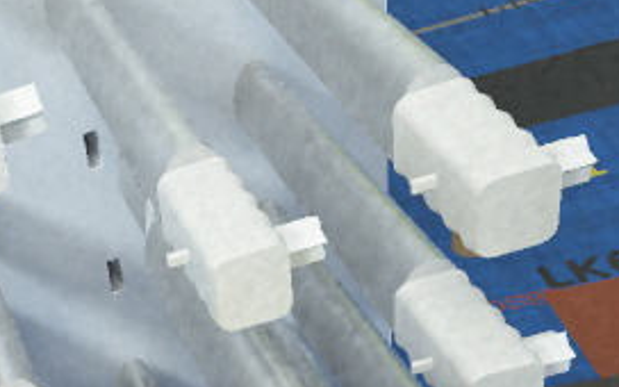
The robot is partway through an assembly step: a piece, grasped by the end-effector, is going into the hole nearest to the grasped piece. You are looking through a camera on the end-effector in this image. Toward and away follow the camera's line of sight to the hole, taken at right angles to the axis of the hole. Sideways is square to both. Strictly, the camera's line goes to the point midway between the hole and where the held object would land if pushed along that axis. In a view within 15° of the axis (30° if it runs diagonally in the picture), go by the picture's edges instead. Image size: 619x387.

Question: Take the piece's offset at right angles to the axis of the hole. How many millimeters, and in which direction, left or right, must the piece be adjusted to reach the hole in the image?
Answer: 2 mm, left
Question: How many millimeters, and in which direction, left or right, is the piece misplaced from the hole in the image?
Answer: 2 mm, right
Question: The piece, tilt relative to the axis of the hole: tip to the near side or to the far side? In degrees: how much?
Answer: 0.0 deg
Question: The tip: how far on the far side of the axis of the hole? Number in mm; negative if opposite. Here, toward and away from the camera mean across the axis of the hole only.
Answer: -2
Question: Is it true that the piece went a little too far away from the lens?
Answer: No
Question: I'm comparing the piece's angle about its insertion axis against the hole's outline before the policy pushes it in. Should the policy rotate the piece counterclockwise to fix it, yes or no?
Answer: Yes.
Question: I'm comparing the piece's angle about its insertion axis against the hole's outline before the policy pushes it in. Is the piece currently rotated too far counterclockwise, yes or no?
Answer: No.
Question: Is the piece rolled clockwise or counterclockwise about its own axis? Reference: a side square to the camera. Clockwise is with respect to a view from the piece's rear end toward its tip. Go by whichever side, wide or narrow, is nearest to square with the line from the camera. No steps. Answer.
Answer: clockwise
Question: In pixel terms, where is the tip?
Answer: (121, 168)
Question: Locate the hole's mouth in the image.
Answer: (93, 150)
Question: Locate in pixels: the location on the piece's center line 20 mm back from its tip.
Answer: (183, 272)
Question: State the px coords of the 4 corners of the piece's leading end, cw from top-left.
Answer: (117, 150), (127, 148), (126, 184), (116, 186)
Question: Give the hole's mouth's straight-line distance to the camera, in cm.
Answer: 15.8 cm
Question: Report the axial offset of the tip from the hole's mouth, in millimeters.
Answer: 9
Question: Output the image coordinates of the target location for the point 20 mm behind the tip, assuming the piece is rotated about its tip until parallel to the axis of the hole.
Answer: (183, 272)
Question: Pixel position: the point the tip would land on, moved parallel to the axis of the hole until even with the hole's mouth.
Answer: (97, 127)
